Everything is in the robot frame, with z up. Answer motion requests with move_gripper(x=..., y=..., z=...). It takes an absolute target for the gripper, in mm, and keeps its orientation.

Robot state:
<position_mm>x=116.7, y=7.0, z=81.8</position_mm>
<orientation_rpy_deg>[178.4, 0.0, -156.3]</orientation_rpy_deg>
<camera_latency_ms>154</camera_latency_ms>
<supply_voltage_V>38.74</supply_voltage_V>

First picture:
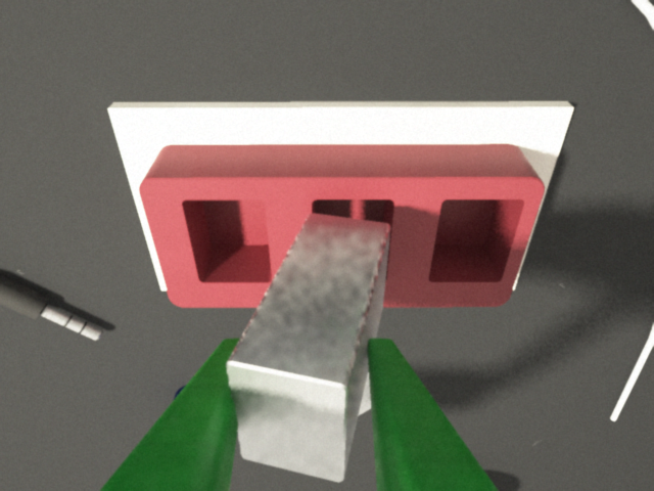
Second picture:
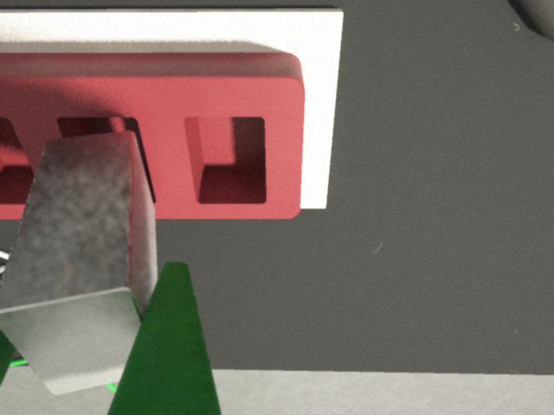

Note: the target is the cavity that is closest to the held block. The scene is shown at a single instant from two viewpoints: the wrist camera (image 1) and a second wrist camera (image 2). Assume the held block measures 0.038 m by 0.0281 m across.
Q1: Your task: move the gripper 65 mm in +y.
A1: move_gripper(x=116.7, y=72.0, z=81.8)
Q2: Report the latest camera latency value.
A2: 154 ms
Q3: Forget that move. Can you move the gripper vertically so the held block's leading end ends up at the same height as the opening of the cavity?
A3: move_gripper(x=116.7, y=7.0, z=70.7)
